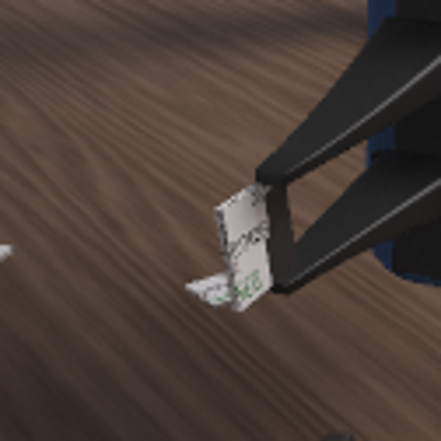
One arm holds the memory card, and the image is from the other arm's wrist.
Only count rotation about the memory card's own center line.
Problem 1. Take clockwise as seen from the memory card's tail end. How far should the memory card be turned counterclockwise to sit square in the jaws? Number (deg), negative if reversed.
8

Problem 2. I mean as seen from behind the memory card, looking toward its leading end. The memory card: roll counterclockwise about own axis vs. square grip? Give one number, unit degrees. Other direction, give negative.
-8

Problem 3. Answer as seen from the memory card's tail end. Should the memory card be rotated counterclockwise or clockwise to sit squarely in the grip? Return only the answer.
counterclockwise
